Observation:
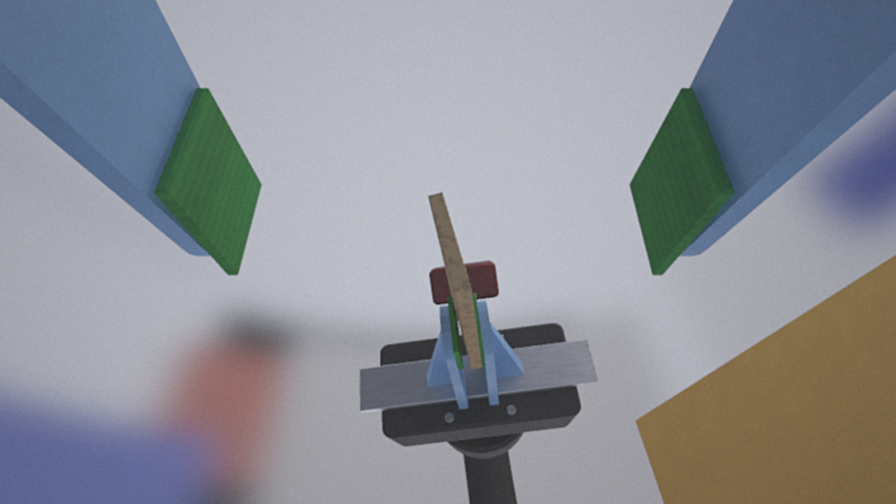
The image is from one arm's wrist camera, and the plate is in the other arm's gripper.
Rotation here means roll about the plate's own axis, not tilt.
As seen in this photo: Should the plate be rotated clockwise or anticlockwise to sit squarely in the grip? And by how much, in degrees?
Clockwise, 8°
